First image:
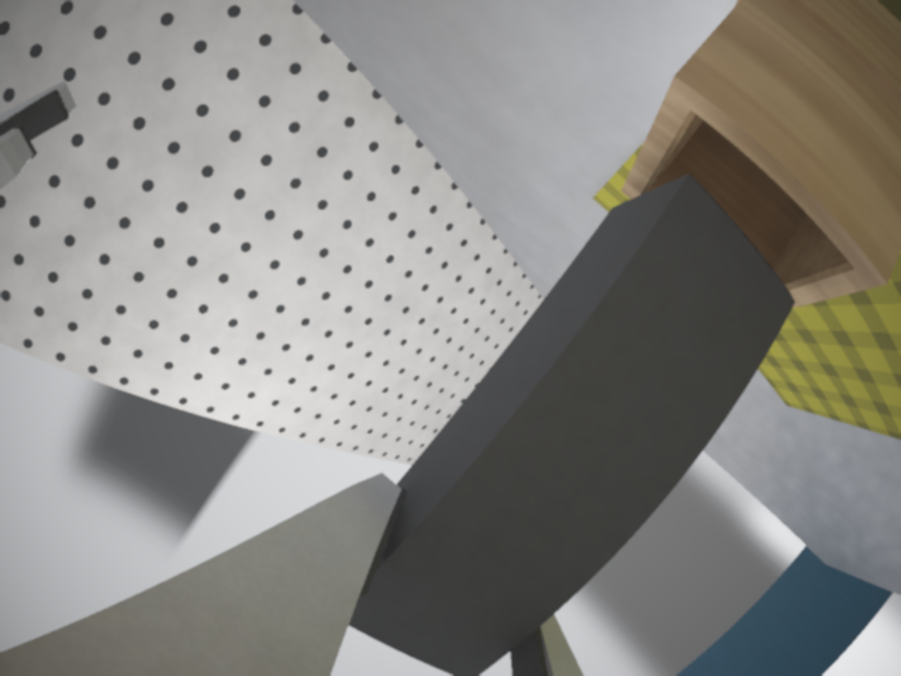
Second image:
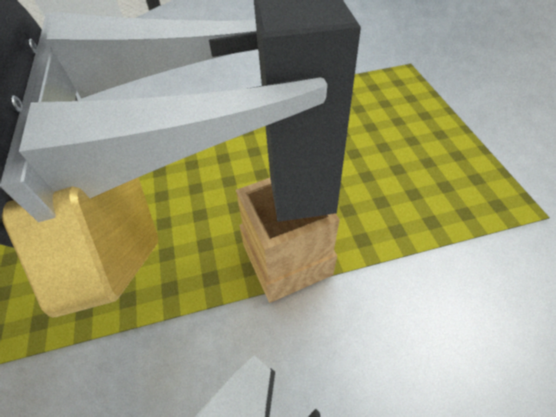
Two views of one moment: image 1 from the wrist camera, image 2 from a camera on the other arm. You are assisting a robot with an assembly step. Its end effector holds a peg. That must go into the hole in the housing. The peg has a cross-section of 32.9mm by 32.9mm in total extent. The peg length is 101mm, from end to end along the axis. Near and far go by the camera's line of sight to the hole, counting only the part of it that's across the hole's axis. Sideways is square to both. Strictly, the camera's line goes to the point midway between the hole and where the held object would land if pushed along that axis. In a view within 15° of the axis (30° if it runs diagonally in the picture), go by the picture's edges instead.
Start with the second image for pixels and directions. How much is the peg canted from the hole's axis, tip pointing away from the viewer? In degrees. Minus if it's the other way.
-3

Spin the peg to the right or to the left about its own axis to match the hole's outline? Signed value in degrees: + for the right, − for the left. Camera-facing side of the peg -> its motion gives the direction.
16

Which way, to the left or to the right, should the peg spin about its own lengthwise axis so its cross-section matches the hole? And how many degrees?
Right, 16 deg

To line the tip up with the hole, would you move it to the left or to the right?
Left

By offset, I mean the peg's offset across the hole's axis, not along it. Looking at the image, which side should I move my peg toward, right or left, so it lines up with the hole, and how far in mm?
Left, 9.4 mm

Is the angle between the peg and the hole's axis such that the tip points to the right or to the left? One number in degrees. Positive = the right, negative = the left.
1

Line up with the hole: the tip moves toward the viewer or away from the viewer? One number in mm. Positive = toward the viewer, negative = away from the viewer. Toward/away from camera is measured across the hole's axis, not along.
2.9

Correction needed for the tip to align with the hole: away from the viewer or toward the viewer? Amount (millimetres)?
Toward, 2.9 mm

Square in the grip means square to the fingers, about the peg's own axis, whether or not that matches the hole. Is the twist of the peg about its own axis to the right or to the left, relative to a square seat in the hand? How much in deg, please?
Left, 6 deg
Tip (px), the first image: (701, 243)
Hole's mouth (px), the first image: (733, 223)
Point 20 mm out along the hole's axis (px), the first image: (679, 300)
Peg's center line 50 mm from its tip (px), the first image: (559, 440)
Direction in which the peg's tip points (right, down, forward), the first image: [0.61, -0.79, -0.07]
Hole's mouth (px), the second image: (285, 204)
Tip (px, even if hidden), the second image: (301, 196)
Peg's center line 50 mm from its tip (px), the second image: (302, 126)
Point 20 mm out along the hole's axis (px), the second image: (285, 181)
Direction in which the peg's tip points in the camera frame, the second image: [0.05, 0.63, 0.77]
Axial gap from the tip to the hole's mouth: 3.4 mm
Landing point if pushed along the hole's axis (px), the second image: (301, 200)
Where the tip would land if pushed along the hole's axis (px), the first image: (709, 232)
